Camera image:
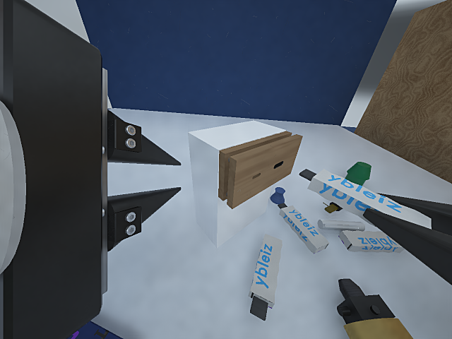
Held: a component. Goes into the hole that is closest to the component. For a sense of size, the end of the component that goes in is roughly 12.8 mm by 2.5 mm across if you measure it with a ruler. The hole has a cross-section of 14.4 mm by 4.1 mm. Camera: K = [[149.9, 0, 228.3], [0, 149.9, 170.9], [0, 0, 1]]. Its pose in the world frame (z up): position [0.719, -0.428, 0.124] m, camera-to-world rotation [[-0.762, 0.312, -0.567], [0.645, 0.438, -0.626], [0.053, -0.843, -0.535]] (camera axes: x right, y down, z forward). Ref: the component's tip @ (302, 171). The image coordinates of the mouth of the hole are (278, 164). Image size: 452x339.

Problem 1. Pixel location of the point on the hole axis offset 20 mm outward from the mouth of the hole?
(299, 174)
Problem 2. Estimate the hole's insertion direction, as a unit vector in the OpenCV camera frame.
[-0.65, -0.44, 0.63]
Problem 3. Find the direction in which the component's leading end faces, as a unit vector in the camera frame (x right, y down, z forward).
[-0.65, -0.47, 0.60]
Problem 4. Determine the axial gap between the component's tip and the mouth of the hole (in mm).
19.1
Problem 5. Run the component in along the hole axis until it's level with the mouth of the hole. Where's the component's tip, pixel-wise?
(283, 162)
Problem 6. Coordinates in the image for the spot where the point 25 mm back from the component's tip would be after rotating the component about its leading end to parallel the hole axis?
(334, 186)
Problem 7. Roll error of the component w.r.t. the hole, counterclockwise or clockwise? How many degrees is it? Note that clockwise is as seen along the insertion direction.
Can't tell exactly from this view: probably between 11 deg clockwise and 20 deg counterclockwise. A closer look or another angle would help.
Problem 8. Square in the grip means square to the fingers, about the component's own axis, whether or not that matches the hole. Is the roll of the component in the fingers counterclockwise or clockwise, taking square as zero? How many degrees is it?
Hard to tell from this view: somewhere between 11 deg clockwise and 20 deg counterclockwise. A closer look or another angle would help.
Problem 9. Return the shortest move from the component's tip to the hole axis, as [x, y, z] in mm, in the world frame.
[7.4, 0.0, 0.2]
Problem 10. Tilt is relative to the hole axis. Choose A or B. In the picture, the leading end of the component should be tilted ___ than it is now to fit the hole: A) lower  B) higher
A
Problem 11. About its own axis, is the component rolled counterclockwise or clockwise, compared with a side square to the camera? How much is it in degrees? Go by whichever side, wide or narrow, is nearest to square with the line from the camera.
Can't tell exactly from this view: somewhere between 17 deg counterclockwise and 48 deg counterclockwise. A closer look or another angle would help.
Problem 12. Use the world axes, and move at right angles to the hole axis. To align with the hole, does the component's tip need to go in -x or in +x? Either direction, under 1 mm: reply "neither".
+x
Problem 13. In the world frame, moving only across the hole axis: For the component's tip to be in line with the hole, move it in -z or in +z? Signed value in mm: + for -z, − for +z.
-0.2
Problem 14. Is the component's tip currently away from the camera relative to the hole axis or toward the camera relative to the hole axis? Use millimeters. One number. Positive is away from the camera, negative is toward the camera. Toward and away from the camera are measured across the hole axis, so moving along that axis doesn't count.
+6.5
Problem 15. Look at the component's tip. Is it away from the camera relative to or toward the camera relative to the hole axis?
Away
